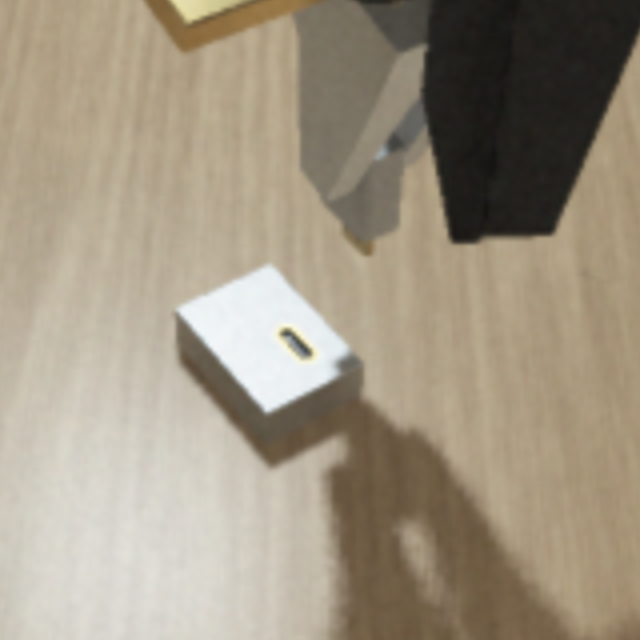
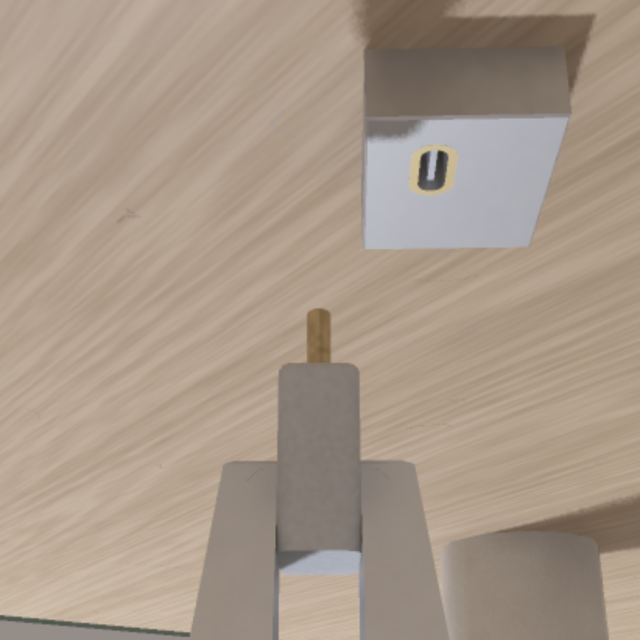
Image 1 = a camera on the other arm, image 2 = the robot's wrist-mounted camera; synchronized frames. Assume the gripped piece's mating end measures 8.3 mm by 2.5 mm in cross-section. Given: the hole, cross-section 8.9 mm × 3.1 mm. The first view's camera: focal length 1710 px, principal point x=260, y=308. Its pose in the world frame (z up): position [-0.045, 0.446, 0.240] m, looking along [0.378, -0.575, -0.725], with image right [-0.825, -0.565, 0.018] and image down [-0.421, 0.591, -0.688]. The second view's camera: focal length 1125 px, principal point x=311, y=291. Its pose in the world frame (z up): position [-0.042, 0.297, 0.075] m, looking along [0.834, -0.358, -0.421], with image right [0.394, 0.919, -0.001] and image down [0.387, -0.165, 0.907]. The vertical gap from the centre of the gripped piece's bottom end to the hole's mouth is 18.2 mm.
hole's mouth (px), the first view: x=296, y=344
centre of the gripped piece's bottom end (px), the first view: x=357, y=243
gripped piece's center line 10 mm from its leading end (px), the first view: x=359, y=201
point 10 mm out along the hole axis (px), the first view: x=298, y=306
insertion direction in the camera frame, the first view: [-0.02, 0.69, 0.73]
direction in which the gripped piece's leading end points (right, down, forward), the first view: [0.00, 0.71, 0.70]
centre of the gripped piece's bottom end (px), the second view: x=318, y=321
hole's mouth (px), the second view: x=432, y=170
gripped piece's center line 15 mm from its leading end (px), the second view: x=318, y=458
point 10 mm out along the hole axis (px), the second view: x=436, y=249
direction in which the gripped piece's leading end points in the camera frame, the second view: [0.00, -0.92, 0.39]
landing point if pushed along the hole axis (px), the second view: x=318, y=175
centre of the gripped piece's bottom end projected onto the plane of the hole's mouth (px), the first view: x=351, y=313
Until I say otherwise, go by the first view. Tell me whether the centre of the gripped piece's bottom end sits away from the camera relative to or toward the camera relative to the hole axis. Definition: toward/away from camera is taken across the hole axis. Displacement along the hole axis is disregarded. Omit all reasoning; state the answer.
away
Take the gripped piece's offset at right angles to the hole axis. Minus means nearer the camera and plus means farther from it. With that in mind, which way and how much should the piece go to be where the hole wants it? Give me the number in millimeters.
-8.5 mm
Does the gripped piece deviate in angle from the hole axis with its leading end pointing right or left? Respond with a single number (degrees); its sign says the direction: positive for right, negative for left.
+1.2
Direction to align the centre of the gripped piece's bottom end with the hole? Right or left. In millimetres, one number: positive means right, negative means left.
-9.8
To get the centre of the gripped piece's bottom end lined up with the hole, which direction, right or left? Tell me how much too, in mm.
9.8 mm left
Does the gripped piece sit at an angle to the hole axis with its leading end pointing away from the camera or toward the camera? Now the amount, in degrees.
1.8° toward
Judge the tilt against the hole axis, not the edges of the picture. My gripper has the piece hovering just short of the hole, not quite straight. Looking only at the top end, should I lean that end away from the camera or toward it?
Toward the camera.
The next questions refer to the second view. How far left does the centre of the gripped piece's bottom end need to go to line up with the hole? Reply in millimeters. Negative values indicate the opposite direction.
-13.0
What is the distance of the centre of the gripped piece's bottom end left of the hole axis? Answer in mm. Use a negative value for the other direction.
+13.0
